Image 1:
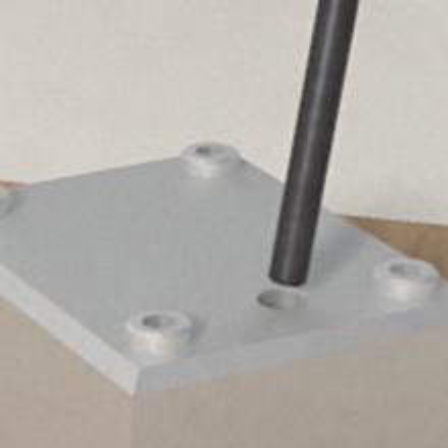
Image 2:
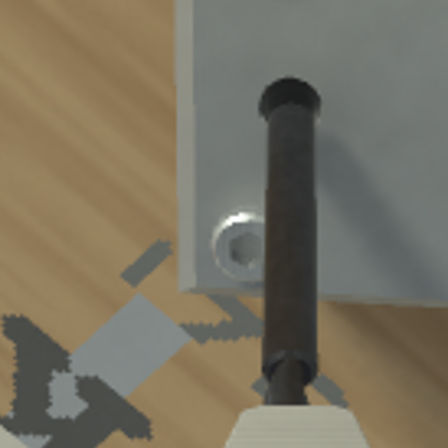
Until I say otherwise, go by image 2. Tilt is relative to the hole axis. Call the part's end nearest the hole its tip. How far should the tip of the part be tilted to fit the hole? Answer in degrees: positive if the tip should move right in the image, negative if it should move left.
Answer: +7°
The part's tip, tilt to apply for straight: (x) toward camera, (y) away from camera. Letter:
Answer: y
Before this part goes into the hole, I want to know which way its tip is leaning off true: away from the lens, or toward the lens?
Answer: Toward the lens
